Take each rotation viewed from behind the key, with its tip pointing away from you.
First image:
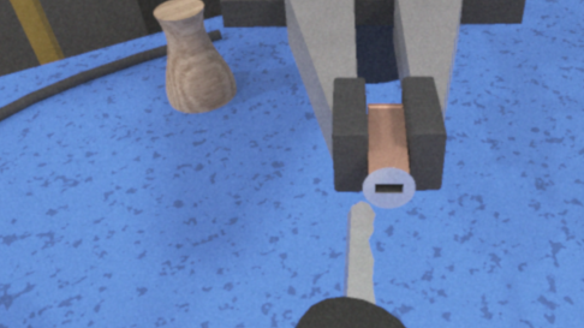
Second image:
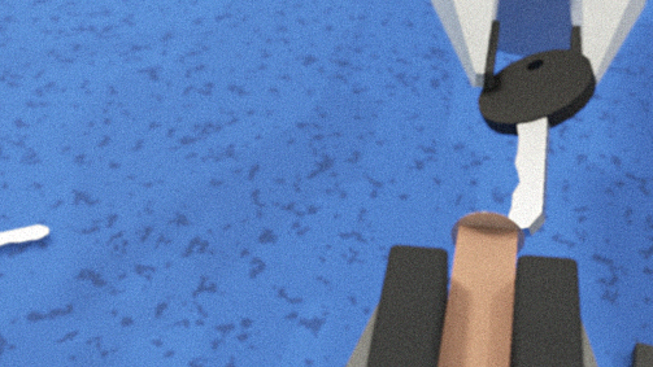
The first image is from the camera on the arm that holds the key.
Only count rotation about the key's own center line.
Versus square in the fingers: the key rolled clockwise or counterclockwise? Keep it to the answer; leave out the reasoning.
Clockwise
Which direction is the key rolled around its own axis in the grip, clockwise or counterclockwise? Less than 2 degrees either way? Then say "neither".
Clockwise
